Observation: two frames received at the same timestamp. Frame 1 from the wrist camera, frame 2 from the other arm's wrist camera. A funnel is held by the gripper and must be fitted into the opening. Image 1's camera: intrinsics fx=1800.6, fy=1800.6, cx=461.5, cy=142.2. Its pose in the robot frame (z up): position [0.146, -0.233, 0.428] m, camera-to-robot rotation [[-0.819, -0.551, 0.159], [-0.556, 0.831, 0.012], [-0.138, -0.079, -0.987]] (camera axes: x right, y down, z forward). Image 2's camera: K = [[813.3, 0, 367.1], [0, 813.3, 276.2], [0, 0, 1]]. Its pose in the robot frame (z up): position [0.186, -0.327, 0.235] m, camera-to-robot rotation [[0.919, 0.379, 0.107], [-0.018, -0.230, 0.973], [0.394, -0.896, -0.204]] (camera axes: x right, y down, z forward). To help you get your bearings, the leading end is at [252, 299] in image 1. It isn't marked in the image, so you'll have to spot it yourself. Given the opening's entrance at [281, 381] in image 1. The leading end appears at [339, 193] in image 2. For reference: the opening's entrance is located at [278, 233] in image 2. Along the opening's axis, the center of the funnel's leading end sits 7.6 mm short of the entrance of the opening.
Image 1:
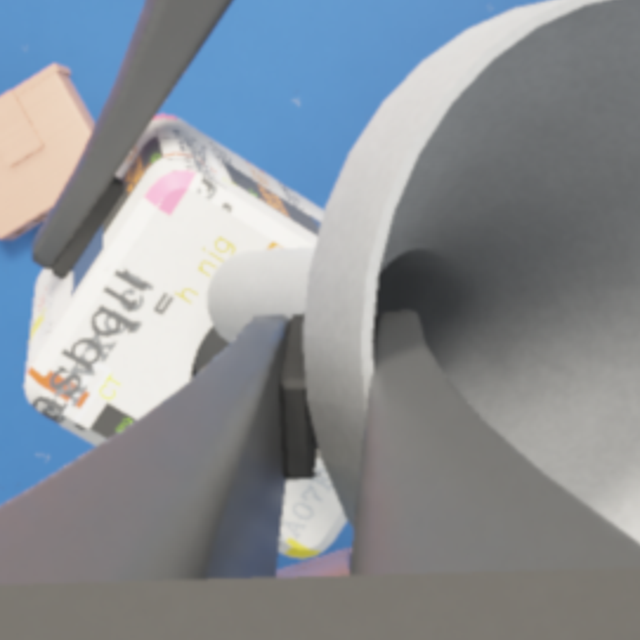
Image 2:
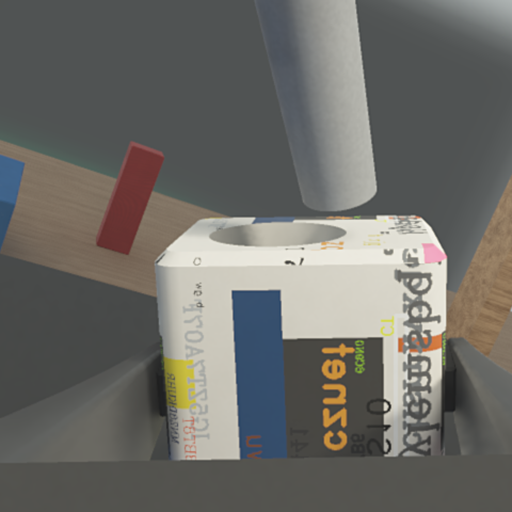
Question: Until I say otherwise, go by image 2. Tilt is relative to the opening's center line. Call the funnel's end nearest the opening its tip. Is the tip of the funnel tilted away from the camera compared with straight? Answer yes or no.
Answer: yes

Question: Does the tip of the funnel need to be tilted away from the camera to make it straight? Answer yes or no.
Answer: no

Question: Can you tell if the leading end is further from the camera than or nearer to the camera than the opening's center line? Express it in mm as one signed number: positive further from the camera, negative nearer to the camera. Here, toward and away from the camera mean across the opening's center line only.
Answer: -8.5

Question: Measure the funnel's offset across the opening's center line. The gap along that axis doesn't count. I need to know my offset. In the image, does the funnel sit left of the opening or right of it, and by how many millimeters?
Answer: Right of it, 10.0 mm

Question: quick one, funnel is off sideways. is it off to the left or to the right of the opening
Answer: to the right

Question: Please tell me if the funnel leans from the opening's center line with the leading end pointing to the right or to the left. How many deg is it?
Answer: 9° right

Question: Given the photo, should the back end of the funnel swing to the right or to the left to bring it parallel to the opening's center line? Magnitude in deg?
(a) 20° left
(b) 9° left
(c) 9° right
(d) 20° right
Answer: c
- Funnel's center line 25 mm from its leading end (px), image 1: [340, 306]
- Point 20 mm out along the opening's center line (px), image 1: [300, 430]
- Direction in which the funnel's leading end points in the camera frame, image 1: [-0.48, 0.04, 0.88]
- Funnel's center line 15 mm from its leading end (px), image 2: [323, 101]
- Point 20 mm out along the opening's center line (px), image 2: [273, 110]
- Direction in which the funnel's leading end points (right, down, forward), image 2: [0.14, 0.84, 0.52]
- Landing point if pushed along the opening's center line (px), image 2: [340, 241]
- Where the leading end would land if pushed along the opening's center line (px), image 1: [246, 284]
